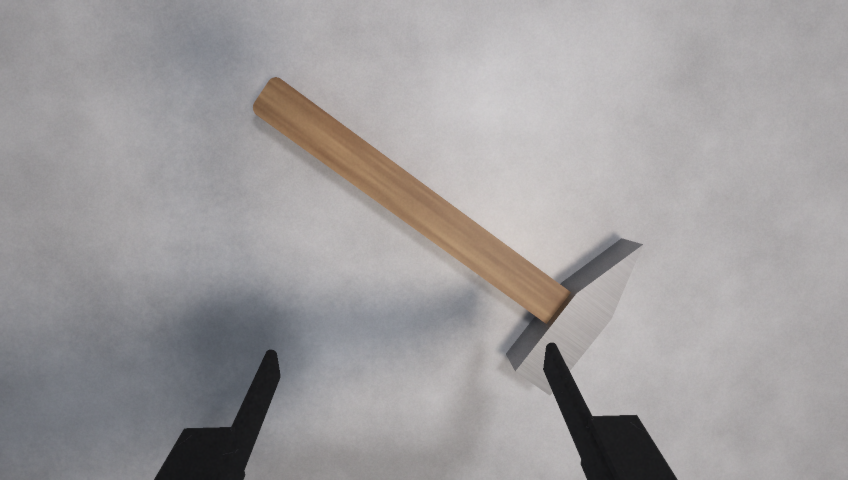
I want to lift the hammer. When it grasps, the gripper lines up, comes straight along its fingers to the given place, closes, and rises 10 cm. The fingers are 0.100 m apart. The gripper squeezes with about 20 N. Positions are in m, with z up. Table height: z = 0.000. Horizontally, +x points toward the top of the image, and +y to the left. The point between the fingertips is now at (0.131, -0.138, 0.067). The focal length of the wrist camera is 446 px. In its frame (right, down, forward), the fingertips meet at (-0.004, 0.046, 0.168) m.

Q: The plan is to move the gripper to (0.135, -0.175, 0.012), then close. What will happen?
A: A finger hits the hammer on the way in.

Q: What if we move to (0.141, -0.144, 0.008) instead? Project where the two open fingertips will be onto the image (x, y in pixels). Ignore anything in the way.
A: (324, 295) and (522, 291)

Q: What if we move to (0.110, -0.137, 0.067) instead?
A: (278, 417) and (540, 409)

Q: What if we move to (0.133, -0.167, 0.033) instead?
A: (365, 327) and (584, 321)

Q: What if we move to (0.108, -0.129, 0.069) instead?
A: (255, 426) and (520, 418)

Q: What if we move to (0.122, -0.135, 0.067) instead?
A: (272, 387) and (536, 379)

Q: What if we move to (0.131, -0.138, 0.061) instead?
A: (283, 358) and (539, 351)

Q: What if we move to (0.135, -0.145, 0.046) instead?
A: (309, 334) and (545, 329)
